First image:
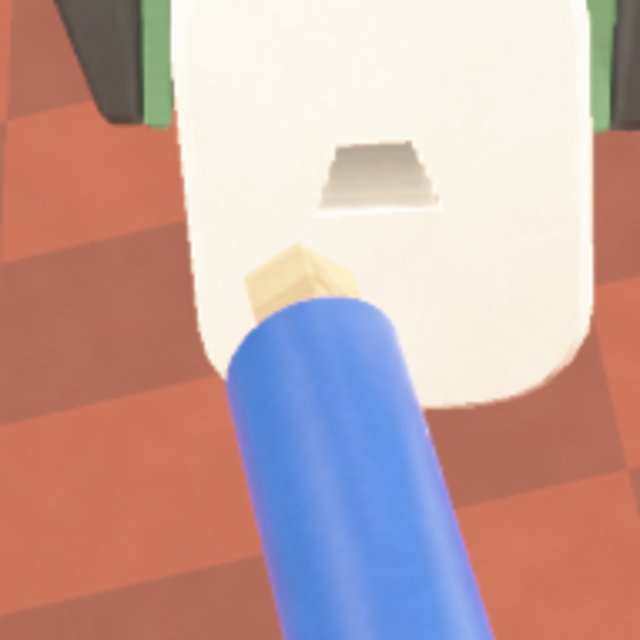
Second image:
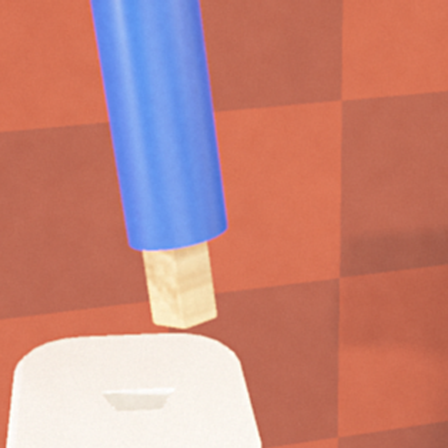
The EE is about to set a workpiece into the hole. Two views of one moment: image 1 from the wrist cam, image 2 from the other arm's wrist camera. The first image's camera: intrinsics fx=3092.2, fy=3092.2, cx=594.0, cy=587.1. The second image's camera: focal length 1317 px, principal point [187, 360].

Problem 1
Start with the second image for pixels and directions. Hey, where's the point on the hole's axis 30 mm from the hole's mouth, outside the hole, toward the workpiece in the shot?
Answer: [129, 104]
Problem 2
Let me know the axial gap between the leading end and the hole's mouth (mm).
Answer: 8 mm
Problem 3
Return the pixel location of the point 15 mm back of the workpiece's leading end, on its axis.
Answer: [169, 172]
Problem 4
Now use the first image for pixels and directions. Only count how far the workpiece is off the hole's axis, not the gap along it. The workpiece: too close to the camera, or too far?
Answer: Too far
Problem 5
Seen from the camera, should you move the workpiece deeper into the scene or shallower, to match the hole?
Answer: Shallower
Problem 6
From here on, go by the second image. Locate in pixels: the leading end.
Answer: [190, 318]
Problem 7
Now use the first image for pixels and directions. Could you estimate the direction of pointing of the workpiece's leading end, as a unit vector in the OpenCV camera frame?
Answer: [-0.22, -0.62, 0.75]
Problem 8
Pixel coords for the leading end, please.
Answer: [288, 278]
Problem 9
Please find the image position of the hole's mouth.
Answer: [376, 178]
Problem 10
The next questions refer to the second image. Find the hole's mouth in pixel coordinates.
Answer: [138, 399]
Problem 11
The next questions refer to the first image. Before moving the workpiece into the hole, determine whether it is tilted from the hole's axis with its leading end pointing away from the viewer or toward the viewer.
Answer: toward
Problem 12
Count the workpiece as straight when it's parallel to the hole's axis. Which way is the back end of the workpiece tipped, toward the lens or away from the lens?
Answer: Away from the lens
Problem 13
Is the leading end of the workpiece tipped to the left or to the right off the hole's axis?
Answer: left
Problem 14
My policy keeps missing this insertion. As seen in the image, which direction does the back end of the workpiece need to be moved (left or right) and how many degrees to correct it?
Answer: Left, 7 degrees
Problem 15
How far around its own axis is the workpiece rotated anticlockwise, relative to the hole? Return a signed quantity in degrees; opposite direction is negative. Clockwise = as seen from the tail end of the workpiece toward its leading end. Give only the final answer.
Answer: 30
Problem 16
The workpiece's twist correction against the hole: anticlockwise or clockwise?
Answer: The twist correction is clockwise.
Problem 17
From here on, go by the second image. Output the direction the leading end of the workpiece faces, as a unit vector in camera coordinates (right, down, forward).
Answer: [0.13, 0.92, 0.38]
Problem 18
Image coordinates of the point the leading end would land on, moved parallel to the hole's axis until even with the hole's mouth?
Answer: [191, 390]
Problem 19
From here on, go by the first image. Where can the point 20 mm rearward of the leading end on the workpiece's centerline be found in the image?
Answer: [346, 488]
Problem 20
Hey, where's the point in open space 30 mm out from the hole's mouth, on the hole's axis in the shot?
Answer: [406, 467]
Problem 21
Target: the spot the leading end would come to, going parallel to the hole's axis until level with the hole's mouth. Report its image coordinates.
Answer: [285, 209]
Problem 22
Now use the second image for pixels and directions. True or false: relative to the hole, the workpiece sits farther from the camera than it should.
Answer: True
